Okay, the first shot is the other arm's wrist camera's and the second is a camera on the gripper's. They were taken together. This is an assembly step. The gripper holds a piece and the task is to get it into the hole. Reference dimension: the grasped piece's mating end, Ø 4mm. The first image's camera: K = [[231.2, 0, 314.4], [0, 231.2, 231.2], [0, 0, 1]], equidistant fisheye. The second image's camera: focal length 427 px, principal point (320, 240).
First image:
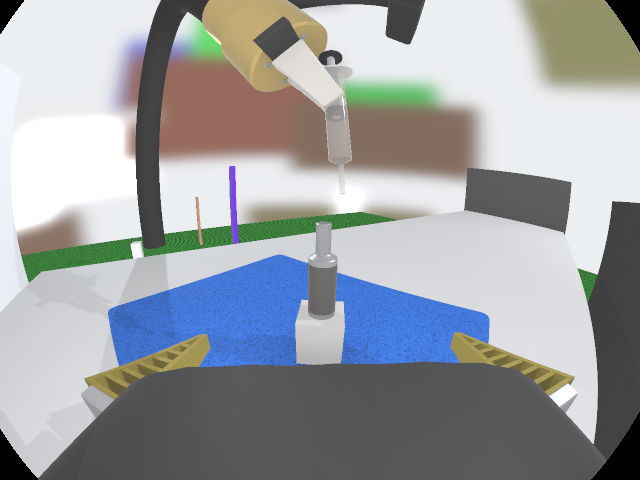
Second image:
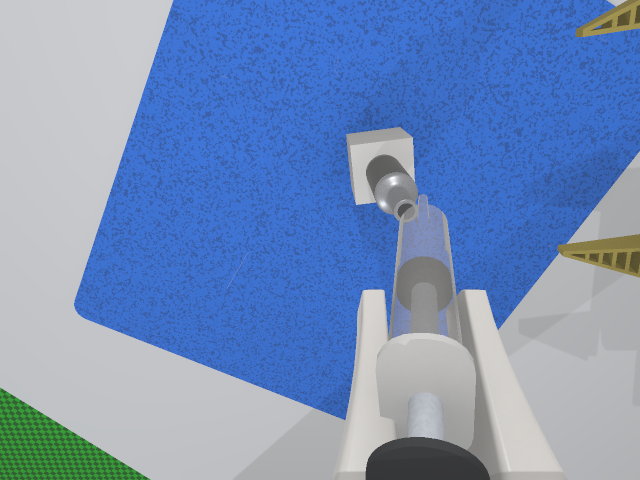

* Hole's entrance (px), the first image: (323, 223)
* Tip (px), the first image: (342, 193)
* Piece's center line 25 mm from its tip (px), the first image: (340, 155)
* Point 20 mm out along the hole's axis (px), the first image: (324, 192)
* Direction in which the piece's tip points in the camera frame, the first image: [0.05, 1.00, 0.02]
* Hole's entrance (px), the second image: (406, 211)
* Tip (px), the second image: (422, 198)
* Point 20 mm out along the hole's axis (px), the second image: (416, 228)
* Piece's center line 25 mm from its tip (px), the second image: (423, 229)
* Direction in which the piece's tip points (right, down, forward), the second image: [0.20, -0.48, 0.86]
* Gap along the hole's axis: 19.6 mm
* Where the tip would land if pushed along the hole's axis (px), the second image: (412, 183)
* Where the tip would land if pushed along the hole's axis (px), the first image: (341, 224)
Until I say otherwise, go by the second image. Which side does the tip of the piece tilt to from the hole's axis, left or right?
Right
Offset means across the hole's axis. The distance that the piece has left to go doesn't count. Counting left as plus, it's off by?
-1.5 mm
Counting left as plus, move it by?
1.5 mm
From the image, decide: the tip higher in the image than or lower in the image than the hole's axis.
Higher
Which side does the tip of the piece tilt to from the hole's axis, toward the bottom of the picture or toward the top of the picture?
Up
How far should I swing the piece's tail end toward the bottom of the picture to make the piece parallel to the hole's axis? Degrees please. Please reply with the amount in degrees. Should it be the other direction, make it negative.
-6
